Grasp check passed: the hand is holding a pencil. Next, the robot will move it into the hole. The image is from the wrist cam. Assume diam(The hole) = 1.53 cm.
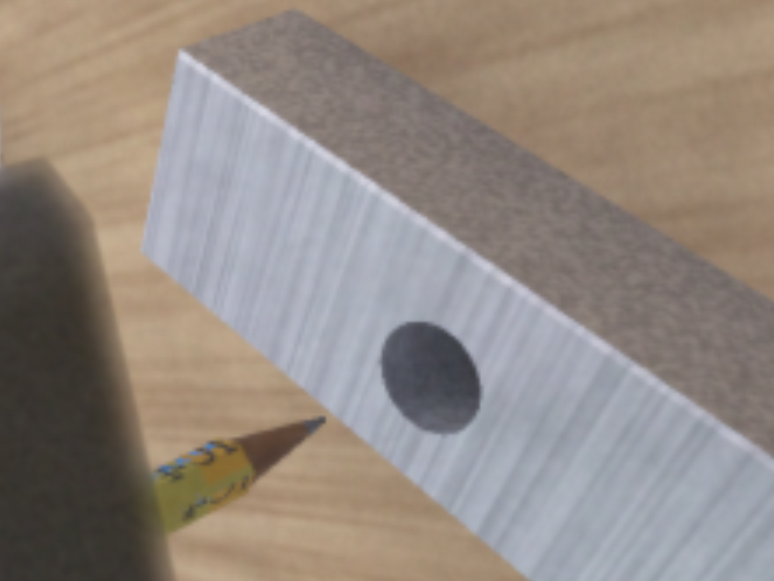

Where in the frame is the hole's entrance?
x=429, y=378
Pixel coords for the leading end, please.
x=324, y=419
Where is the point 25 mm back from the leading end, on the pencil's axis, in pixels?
x=175, y=495
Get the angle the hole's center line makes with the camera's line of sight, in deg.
47°
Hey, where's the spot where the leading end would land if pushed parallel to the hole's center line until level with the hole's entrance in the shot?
x=381, y=390
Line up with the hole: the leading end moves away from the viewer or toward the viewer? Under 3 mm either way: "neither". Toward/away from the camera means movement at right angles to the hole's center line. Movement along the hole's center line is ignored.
toward
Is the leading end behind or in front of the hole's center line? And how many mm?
behind, 8 mm
